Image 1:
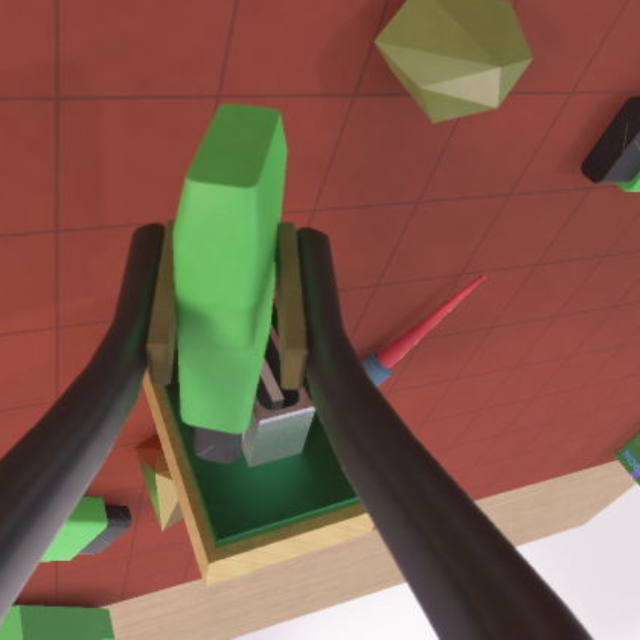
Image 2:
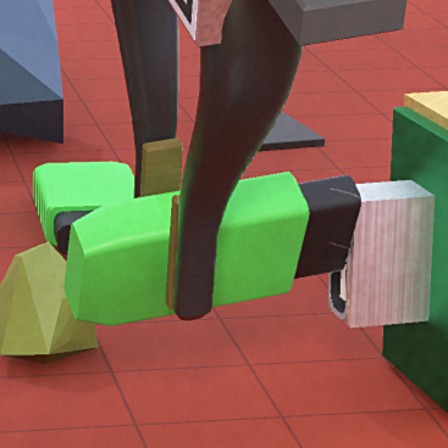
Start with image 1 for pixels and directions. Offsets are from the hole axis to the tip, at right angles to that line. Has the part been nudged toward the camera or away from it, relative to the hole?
Toward it
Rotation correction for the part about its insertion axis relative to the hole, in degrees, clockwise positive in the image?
-32
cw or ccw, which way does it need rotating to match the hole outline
ccw
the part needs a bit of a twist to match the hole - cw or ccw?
ccw
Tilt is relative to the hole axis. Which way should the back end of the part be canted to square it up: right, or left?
It should be canted right.
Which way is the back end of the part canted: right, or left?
It's canted left.
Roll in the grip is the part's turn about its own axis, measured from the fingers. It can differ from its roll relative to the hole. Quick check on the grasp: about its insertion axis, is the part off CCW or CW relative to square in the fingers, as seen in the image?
CW
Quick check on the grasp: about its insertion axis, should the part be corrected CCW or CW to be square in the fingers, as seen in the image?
CCW
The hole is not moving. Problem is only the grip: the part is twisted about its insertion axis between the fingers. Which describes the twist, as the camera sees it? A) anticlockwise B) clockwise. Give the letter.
B
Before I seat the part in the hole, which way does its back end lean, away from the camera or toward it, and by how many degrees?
Away from the camera, by 4 degrees.
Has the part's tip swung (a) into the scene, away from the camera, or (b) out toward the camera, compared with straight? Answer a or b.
b
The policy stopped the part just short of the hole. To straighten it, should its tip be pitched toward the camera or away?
Its tip should be pitched away from the camera.
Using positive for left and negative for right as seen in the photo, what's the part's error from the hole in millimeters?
+4.4 mm
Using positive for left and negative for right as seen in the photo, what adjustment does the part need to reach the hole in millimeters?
-4.4 mm
